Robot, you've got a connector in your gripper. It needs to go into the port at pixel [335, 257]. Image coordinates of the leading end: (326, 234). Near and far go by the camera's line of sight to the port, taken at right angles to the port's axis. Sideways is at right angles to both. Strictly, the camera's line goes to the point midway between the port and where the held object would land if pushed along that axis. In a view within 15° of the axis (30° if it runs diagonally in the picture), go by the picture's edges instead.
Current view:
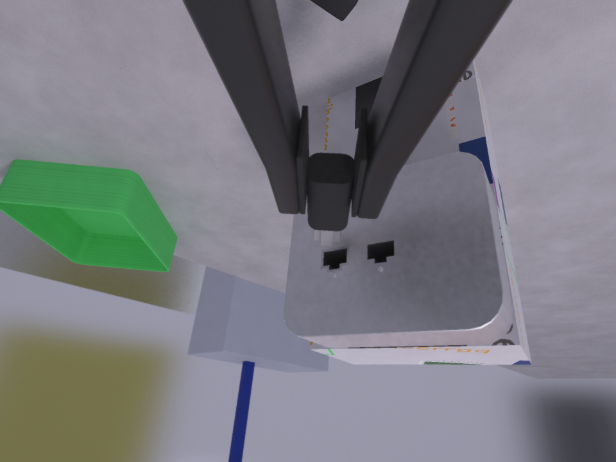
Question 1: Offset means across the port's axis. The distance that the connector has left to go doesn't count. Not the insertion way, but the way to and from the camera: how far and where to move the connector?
5.9 mm closer to the camera
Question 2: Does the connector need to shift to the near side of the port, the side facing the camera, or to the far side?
near
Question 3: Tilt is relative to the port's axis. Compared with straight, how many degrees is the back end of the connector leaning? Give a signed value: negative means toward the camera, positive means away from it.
-23°
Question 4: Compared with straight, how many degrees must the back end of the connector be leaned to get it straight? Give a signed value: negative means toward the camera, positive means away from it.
+23°
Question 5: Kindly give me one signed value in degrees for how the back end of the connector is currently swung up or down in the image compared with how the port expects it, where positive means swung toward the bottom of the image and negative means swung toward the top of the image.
-21°
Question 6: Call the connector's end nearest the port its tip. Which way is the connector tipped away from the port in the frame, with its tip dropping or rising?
dropping
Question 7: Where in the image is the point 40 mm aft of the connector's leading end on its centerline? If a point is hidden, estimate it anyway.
(330, 182)
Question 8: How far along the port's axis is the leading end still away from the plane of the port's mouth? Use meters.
0.0072 m
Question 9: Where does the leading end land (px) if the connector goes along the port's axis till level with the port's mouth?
(334, 240)
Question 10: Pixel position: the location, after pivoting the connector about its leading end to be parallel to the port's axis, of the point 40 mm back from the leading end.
(273, 190)
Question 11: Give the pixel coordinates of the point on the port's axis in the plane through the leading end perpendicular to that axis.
(327, 251)
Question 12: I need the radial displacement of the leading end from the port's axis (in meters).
0.0082 m
